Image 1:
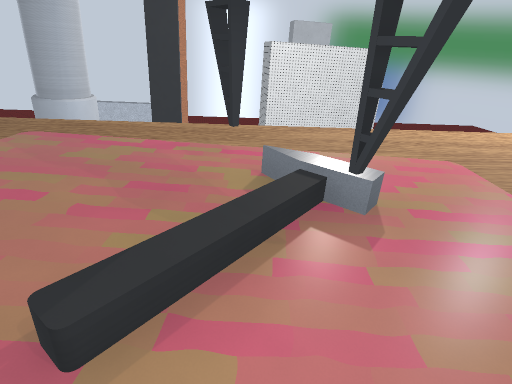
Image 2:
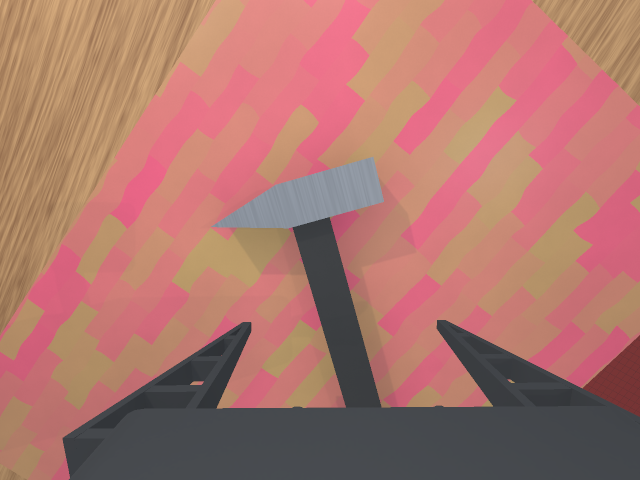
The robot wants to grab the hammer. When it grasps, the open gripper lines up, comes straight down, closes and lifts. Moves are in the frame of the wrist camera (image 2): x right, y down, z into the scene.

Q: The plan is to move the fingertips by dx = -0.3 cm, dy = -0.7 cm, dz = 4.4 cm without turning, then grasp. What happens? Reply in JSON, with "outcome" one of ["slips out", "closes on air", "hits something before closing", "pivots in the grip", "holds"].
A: {"outcome": "pivots in the grip"}

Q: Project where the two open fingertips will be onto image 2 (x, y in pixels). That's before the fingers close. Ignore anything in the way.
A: [263, 297] and [406, 295]

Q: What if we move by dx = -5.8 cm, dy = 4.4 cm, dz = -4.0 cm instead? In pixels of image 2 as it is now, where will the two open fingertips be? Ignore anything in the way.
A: [83, 467] and [332, 466]
